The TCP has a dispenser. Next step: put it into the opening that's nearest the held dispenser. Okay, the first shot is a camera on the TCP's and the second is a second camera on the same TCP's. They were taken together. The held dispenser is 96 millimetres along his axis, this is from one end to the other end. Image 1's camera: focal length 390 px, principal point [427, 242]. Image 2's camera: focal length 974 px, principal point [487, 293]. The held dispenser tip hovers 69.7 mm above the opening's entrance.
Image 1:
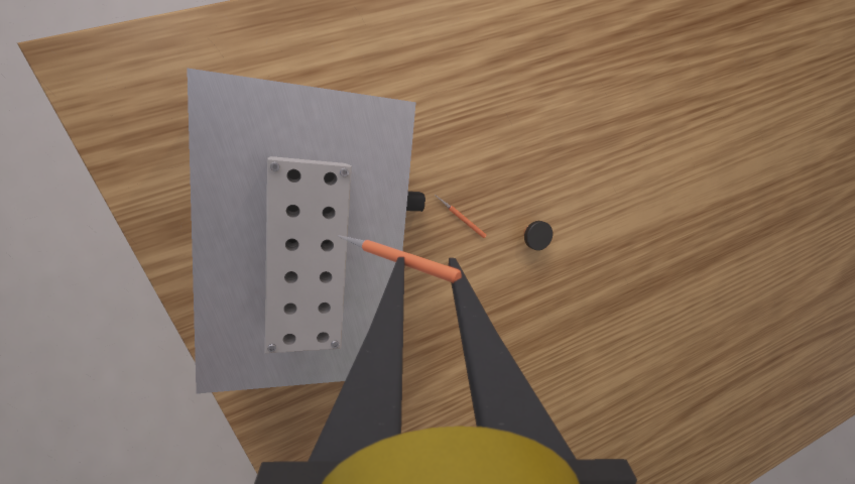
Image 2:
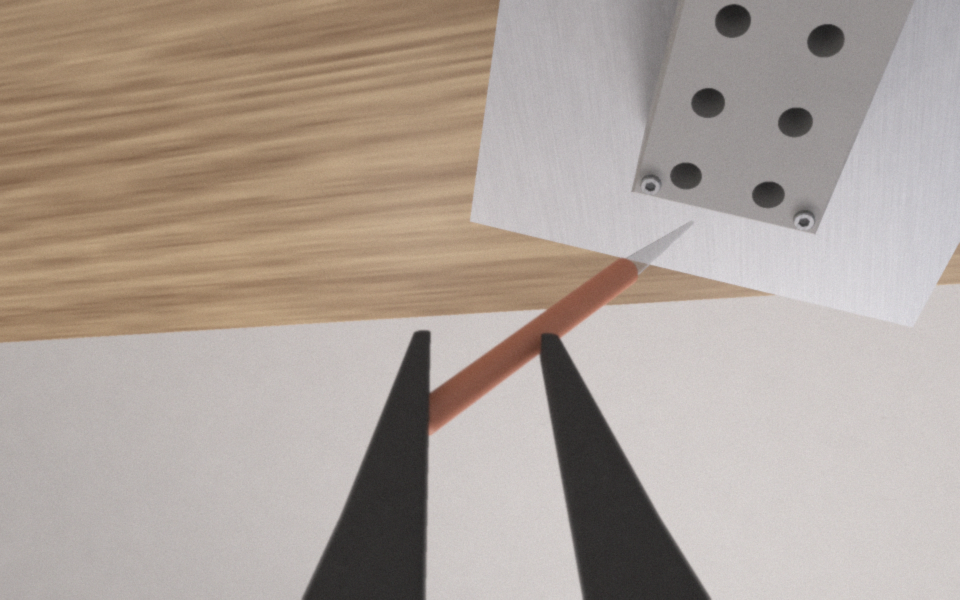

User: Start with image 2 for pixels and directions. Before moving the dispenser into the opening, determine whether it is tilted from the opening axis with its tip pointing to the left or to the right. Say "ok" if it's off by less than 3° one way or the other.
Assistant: right
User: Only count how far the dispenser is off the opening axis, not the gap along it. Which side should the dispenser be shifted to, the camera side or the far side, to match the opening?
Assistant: The far side, 3 mm.
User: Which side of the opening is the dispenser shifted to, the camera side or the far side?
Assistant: The camera side, 3 mm.
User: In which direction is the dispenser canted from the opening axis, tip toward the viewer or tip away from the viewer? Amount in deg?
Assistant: 4° away
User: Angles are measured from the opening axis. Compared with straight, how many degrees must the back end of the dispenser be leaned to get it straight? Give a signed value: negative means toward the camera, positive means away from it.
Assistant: +4°
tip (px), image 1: [338, 235]
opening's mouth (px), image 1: [328, 212]
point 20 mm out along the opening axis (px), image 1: [330, 217]
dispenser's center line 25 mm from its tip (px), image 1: [362, 244]
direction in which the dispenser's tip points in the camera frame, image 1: [-0.72, -0.21, 0.66]
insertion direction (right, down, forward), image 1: [-0.31, -0.23, 0.92]
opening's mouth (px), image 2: [708, 103]
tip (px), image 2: [692, 222]
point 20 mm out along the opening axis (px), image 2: [704, 135]
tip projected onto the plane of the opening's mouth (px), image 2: [708, 93]
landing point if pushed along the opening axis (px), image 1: [329, 216]
